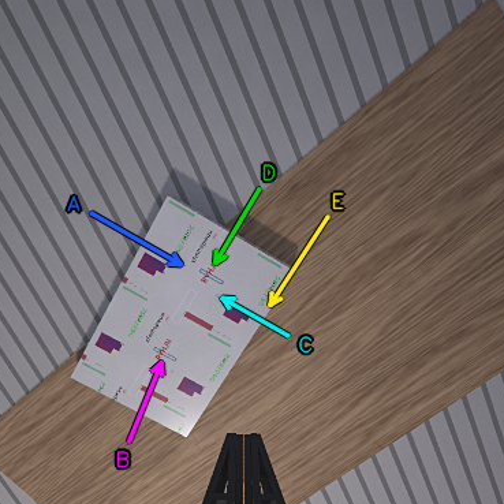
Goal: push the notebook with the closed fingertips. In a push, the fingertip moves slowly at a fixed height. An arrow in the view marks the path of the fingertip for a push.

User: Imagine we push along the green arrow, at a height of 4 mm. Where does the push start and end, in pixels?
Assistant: From (259, 189) to (215, 263)

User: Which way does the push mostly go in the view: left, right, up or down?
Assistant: down

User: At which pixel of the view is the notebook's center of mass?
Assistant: (179, 323)

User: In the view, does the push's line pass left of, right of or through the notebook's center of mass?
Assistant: Through it

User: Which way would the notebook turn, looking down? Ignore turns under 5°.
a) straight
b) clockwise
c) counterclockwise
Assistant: a
